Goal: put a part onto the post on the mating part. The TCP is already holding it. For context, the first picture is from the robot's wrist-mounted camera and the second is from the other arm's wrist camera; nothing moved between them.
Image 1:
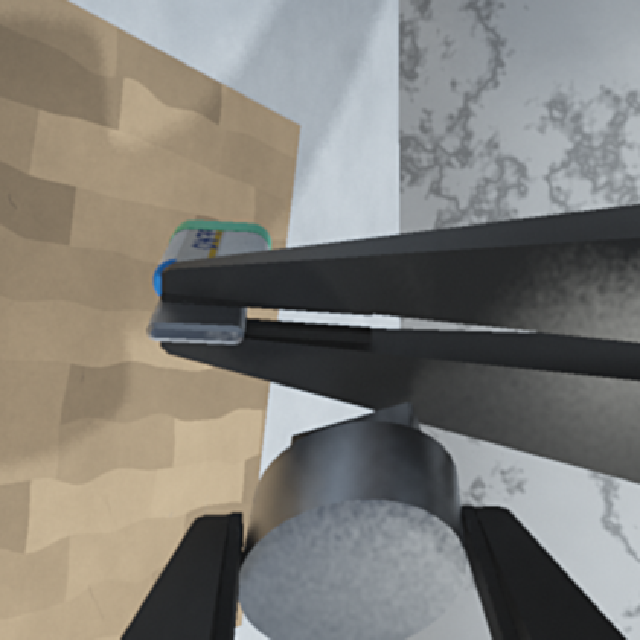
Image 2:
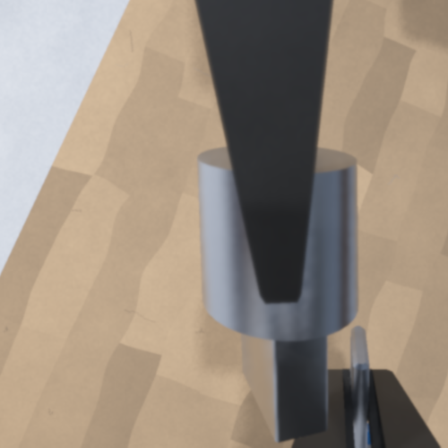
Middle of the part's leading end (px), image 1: [357, 438]
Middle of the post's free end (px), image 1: [194, 335]
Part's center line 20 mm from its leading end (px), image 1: [354, 495]
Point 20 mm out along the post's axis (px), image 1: [181, 378]
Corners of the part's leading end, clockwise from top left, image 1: [290, 434], [411, 400], [425, 443], [305, 476]
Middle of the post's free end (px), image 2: [359, 343]
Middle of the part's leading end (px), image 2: [281, 399]
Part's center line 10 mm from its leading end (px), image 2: [280, 346]
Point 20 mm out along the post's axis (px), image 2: [361, 264]
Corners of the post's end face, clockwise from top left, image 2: [354, 326], [361, 326], [365, 363], [357, 363]
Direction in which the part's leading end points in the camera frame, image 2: [0.00, 0.97, 0.26]
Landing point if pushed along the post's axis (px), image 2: [282, 437]
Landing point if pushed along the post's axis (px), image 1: [354, 418]
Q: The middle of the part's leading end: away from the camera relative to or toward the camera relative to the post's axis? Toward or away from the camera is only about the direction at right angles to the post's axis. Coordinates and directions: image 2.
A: Toward
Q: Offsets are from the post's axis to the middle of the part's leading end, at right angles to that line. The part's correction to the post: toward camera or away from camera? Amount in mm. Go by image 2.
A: Away from camera, 30 mm.
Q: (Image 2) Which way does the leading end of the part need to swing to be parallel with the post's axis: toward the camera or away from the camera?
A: Away
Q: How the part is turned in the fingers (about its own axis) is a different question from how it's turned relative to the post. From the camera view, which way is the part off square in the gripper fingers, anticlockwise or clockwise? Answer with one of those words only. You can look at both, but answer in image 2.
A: anticlockwise
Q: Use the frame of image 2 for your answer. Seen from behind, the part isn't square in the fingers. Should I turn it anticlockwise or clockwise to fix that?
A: clockwise
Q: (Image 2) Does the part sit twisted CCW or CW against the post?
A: It sits twisted 21.9° CCW.
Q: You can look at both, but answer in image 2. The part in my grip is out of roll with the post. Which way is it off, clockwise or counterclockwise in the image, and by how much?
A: Counterclockwise, by 21.9°.
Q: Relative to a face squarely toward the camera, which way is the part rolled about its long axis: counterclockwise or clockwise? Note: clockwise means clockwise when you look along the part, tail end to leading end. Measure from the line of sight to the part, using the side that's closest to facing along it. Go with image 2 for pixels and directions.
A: Counterclockwise
